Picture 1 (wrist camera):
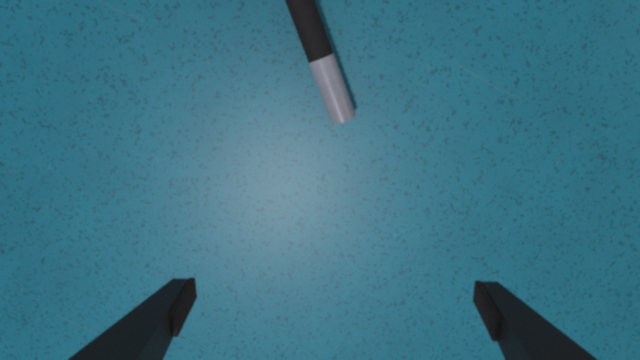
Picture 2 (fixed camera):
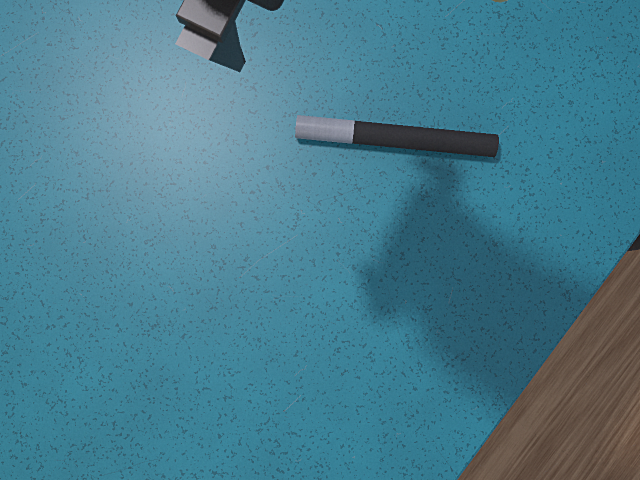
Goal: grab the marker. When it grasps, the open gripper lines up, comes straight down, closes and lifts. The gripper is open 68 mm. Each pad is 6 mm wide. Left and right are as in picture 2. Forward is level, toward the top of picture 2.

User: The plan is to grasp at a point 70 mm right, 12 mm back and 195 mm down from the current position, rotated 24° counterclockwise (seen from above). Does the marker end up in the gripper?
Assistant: Yes
